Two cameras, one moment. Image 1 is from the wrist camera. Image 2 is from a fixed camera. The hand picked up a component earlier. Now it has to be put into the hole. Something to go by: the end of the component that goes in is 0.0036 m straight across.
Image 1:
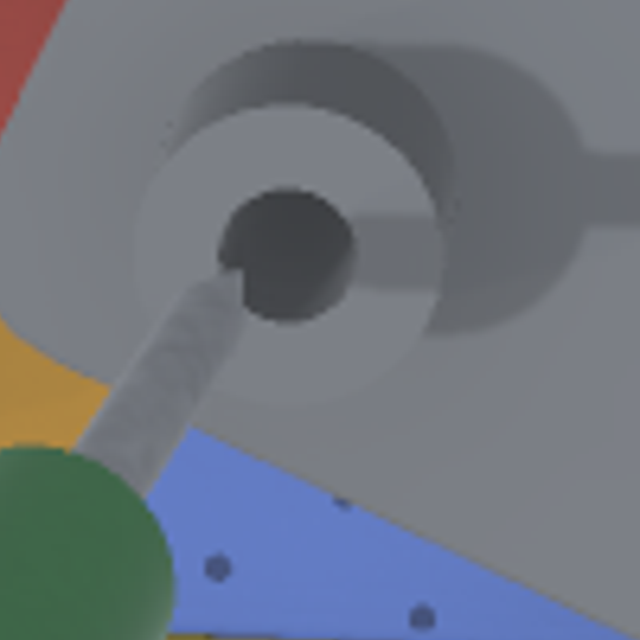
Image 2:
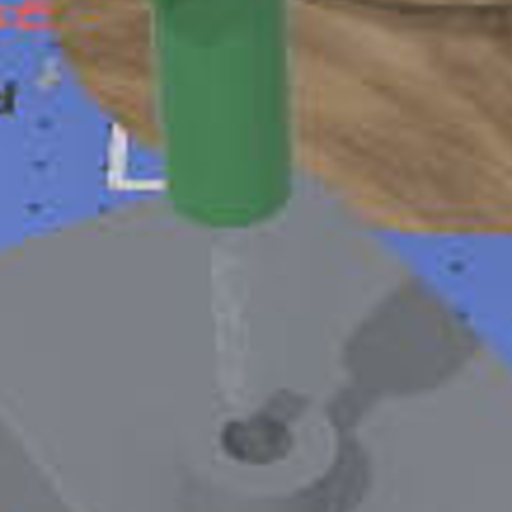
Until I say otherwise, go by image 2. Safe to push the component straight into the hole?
No. Tilt the component's back end 4° to the right and 7° away from the viewer, pivoting on its tip. Shift the component 0.0013 m to the right and 0.0014 m away from the viewer. Then push it straight in.
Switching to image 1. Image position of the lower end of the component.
(237, 274)
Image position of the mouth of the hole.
(287, 256)
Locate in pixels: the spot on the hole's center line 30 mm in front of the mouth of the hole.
(199, 567)
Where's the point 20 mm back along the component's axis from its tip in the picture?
(108, 473)
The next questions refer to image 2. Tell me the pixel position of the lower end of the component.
(242, 422)
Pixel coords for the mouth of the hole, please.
(257, 439)
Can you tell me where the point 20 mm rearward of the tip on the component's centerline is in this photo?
(233, 260)
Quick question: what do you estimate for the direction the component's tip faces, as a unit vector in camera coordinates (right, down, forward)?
[0.12, 0.72, 0.68]
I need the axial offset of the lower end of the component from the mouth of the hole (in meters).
0.0032
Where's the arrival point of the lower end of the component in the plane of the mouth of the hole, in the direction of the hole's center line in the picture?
(241, 449)
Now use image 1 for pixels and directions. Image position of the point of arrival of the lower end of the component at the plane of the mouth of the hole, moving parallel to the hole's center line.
(245, 246)
